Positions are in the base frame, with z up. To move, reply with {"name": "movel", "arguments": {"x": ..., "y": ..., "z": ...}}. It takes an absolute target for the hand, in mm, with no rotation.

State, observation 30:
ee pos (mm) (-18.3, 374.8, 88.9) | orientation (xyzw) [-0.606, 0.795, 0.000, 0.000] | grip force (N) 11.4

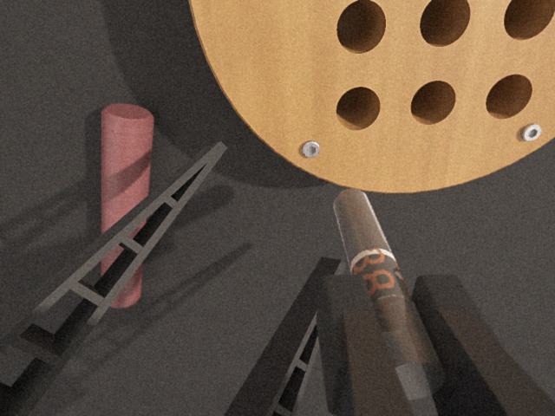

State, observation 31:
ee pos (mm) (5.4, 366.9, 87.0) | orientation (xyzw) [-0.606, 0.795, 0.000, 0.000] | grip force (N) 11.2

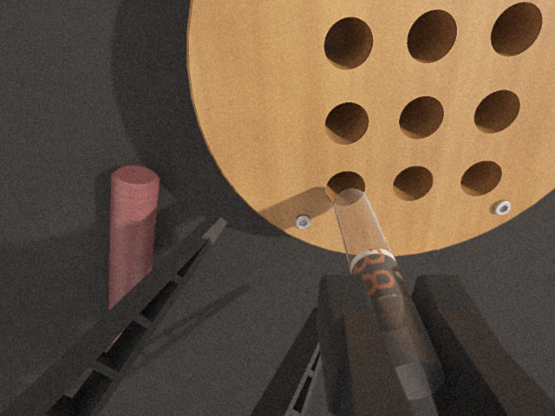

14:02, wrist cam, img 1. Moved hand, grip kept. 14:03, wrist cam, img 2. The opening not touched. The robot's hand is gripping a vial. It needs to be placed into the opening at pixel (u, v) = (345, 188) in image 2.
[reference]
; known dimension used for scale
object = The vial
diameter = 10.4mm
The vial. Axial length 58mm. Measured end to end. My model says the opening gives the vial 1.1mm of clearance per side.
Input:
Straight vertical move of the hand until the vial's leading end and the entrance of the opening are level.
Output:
{"name": "movel", "arguments": {"x": 5.4, "y": 366.9, "z": 78.7}}

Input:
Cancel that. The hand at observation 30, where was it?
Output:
(-18.3, 374.8, 88.9)

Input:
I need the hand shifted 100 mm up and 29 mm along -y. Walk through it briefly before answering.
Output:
Now at (5.4, 366.9, 87.0)
Move by (0.0, -29.0, 100.0)
x: 5.4 + 0.0 = 5.4
y: 366.9 - 29.0 = 337.9
z: 87.0 + 100.0 = 187.0
Answer: {"name": "movel", "arguments": {"x": 5.4, "y": 337.9, "z": 187.0}}

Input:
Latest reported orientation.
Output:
[-0.606, 0.795, 0.000, 0.000]
